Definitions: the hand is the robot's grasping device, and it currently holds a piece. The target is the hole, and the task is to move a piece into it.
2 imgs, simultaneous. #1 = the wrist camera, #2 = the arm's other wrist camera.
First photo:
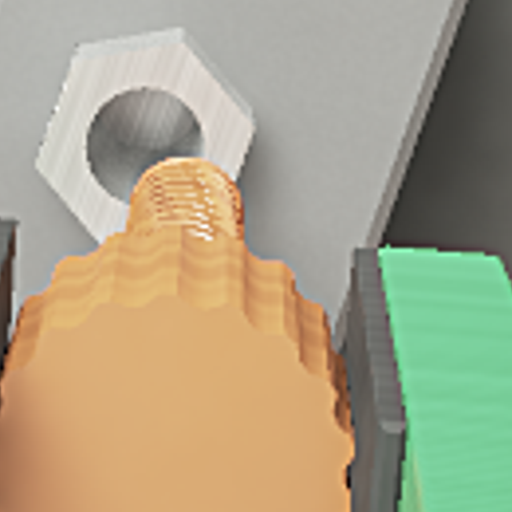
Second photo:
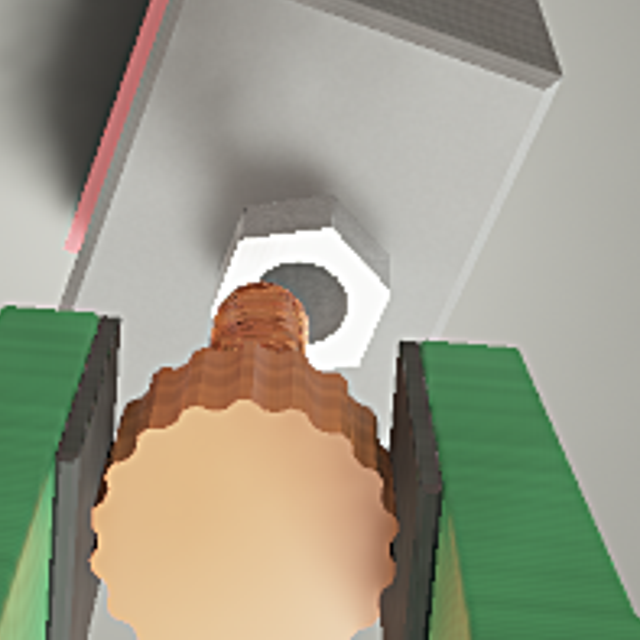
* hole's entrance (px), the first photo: (145, 147)
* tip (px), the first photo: (186, 208)
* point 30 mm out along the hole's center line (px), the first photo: (136, 256)
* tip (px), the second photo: (260, 323)
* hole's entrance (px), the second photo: (299, 303)
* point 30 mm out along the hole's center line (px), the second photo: (284, 501)
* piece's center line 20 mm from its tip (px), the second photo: (252, 427)
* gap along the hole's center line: 8.3 mm
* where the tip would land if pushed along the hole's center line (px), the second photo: (265, 278)
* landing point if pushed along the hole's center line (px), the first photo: (186, 180)
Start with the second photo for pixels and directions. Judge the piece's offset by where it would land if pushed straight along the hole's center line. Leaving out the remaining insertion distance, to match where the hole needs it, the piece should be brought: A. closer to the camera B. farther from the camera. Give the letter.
B
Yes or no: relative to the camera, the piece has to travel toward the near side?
No
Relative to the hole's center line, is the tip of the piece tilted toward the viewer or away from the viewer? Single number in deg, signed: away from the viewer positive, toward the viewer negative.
9
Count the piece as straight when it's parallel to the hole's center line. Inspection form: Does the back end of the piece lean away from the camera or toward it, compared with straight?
The back end leans 9° toward the camera.
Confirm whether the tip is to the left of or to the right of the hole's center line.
left
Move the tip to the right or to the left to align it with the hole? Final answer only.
right
